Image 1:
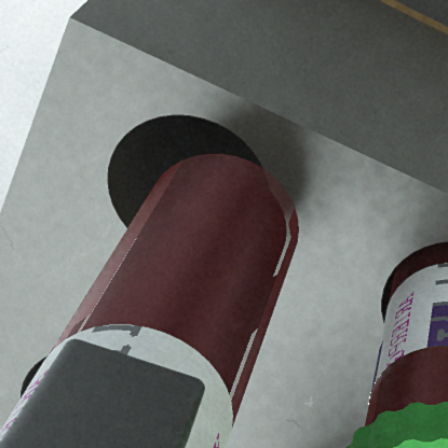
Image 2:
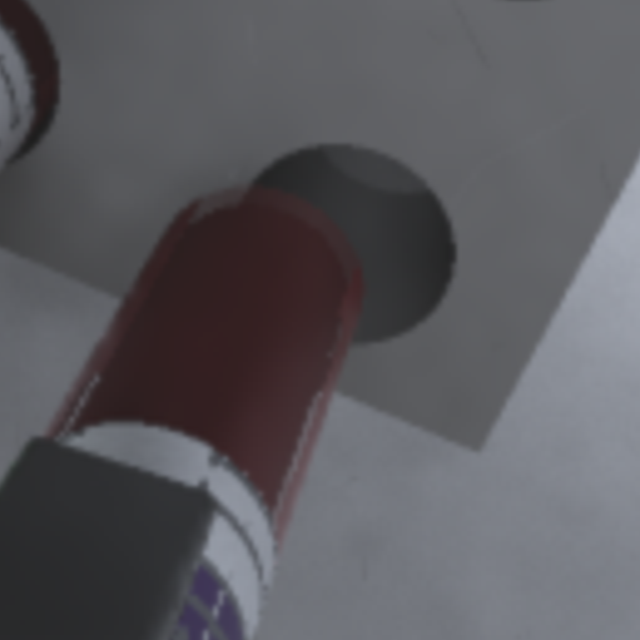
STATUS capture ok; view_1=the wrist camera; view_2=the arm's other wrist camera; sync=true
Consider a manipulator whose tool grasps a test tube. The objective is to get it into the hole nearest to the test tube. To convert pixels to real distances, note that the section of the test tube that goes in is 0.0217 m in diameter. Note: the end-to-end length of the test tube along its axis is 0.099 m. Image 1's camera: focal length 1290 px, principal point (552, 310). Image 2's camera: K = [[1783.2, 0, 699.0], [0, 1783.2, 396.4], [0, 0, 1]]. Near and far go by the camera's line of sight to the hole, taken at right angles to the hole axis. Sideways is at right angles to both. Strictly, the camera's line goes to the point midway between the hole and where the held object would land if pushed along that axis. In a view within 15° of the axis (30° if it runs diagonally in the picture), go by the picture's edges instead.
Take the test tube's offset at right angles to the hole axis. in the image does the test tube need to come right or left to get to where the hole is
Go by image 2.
right
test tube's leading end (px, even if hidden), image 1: (224, 220)
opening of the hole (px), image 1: (188, 190)
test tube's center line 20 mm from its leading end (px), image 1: (193, 285)
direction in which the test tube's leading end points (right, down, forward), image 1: [-0.02, -0.49, 0.87]
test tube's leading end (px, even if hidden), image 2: (261, 278)
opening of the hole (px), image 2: (345, 247)
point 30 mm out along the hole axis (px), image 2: (295, 378)
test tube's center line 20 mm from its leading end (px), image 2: (220, 369)
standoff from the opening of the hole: 9 mm
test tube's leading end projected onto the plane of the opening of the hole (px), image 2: (278, 241)
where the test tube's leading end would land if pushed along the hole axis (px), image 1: (237, 194)
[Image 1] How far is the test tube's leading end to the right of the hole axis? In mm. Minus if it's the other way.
+7
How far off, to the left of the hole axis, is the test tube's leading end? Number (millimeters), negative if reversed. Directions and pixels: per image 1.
-7
